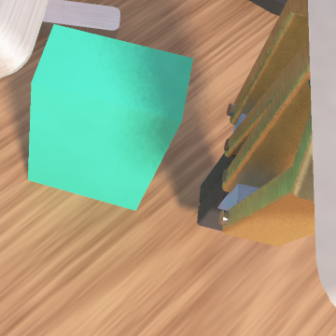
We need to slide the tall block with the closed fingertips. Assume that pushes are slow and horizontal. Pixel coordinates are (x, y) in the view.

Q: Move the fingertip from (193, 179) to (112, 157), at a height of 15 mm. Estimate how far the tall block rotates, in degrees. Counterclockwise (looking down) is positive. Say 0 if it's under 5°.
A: 0

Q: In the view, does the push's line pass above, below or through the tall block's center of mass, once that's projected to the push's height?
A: Through it

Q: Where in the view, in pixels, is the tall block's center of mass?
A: (99, 127)

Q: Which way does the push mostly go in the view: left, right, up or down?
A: left
